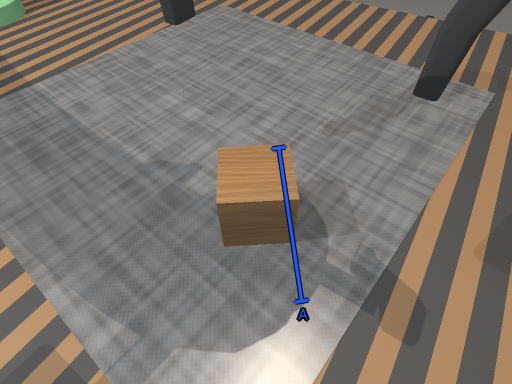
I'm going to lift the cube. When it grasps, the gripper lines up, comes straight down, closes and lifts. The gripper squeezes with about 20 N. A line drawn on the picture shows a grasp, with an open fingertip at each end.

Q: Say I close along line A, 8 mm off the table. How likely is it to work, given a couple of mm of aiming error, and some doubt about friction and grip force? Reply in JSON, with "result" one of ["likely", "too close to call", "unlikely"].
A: {"result": "likely"}
